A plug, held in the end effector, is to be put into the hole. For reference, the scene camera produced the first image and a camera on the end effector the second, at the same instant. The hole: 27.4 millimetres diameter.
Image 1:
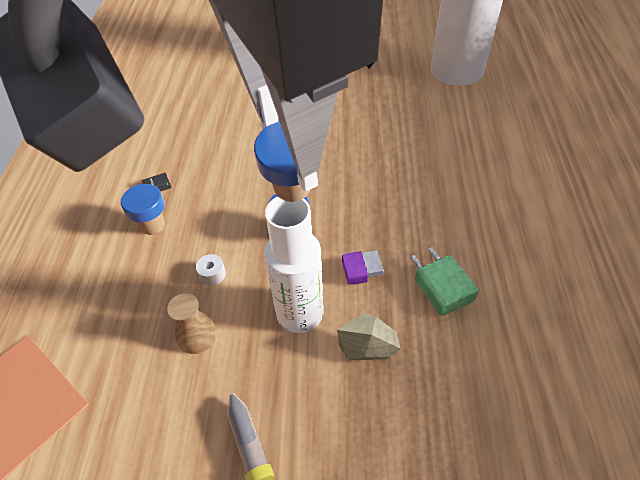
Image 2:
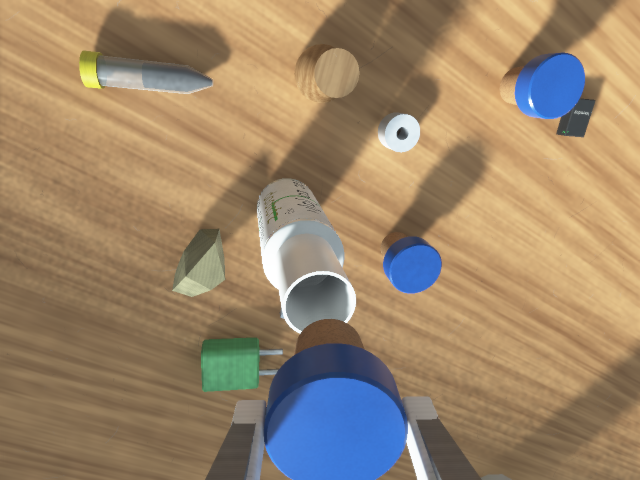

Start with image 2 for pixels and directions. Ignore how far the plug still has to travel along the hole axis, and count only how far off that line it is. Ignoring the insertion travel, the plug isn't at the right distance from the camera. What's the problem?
It's too far from the camera.
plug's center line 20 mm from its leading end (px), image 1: [289, 167]
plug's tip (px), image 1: [292, 185]
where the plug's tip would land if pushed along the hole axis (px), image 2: [318, 315]
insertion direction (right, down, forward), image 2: [-0.17, -0.37, 0.91]
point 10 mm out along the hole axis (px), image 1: [286, 200]
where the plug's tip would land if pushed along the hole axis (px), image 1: [294, 208]

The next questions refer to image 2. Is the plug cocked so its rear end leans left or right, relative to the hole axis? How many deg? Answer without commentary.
7 deg left

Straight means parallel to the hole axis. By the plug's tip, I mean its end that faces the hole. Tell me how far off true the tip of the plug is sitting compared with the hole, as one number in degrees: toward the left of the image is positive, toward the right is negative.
-7°
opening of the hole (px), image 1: [287, 211]
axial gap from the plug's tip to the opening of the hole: 2.18 cm
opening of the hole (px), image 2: [319, 305]
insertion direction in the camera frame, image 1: [0.03, 0.61, 0.79]
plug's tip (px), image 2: [328, 348]

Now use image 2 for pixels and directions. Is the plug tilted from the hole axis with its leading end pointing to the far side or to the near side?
far side

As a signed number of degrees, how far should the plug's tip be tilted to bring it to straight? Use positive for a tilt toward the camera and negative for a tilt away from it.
+7°
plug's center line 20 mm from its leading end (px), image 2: [331, 384]

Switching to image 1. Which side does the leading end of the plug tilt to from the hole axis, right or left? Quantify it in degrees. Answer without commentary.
1 deg right

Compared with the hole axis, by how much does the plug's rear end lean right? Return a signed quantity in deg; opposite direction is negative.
-1

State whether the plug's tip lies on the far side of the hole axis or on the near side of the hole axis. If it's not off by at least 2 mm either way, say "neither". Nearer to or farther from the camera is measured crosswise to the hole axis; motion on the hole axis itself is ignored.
neither
